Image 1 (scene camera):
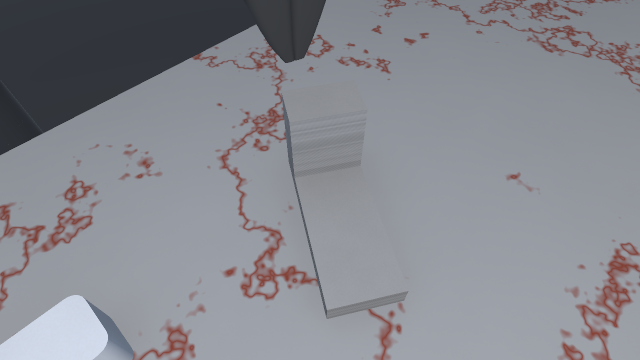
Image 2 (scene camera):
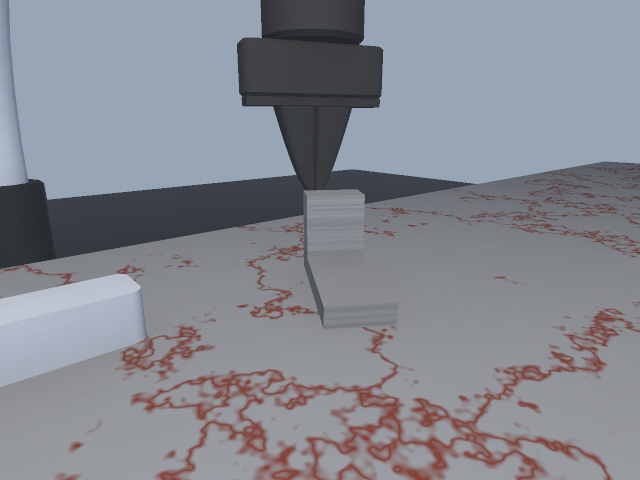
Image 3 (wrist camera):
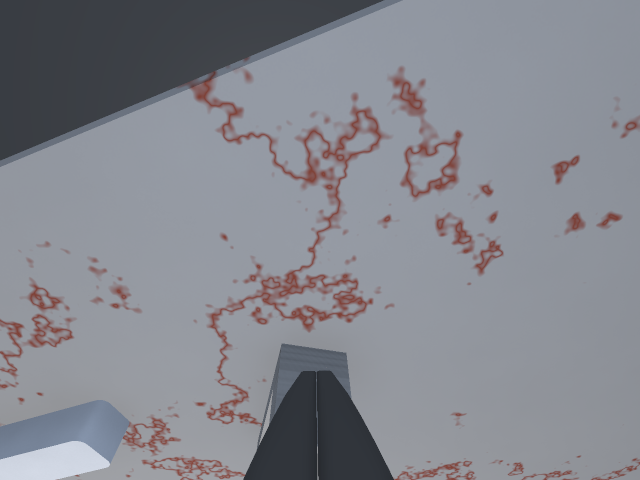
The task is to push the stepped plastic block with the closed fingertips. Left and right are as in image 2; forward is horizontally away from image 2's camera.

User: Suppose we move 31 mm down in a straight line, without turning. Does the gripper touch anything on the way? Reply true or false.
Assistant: false
